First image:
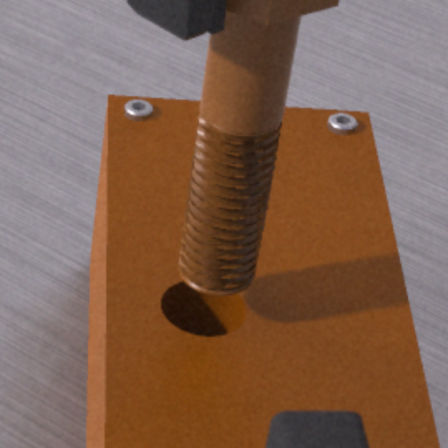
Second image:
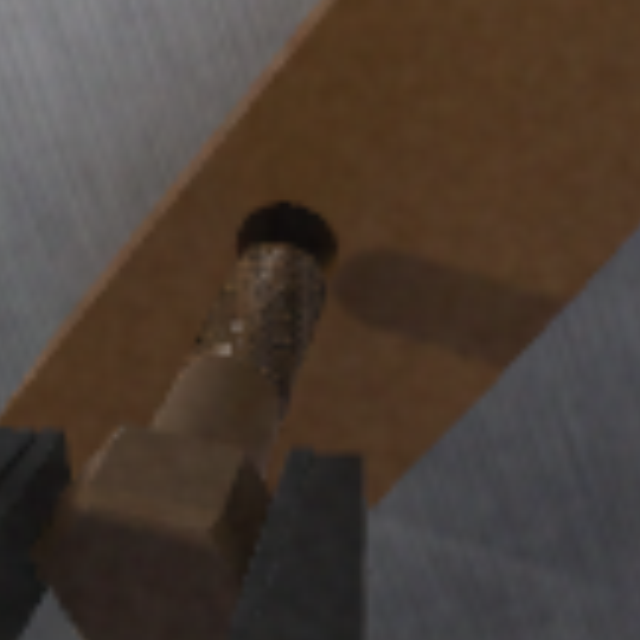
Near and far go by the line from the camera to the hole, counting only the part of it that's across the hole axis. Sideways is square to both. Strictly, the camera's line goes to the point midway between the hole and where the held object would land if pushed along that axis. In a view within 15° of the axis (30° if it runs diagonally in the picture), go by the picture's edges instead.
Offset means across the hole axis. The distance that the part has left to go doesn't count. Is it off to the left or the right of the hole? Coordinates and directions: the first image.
right
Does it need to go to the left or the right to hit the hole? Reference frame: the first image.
left
